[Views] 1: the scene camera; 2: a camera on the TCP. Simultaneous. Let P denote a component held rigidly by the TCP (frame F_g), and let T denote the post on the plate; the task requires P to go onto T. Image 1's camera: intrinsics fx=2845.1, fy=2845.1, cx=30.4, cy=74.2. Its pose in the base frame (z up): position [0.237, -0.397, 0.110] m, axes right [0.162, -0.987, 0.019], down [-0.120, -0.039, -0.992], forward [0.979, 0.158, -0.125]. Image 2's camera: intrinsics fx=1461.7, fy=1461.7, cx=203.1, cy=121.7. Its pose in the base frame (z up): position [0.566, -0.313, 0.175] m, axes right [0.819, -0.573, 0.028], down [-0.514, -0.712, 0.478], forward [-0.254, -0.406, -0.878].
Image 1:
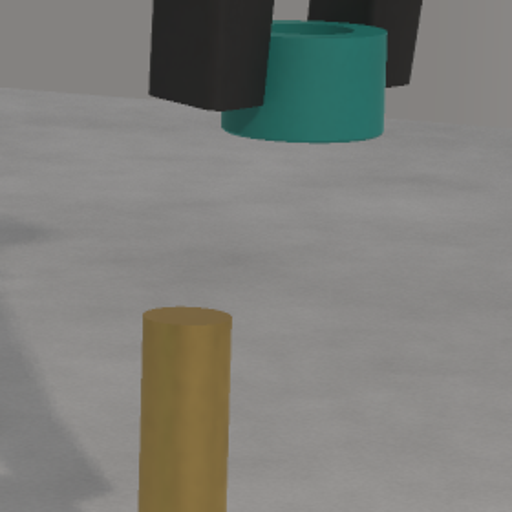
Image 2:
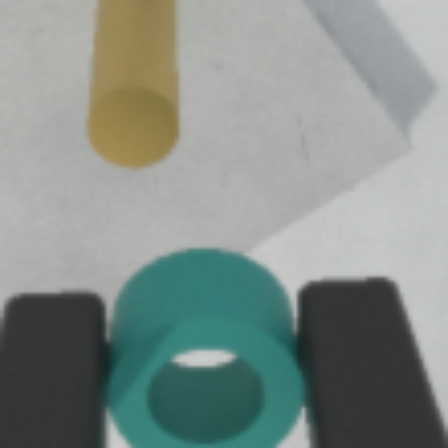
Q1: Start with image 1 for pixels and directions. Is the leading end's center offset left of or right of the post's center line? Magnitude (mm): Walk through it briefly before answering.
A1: Leading end at (302, 131), post at (187, 315)
Gap along the axis ≈ 19.7 mm
Pushed straight on, it lands at (296, 321)
Its miss has a component of 108.7 px right
Scale that way ≈ 9.76 px/mm
Offset = 108.7 / 9.76 = 11.1 mm
=> 11.1 mm right
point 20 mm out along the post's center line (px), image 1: (192, 123)
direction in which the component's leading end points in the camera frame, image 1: [-0.02, 0.99, 0.13]
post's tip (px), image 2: (133, 128)
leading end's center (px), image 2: (202, 322)
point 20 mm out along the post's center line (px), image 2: (130, 239)
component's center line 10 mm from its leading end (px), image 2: (205, 394)
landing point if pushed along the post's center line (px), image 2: (197, 206)
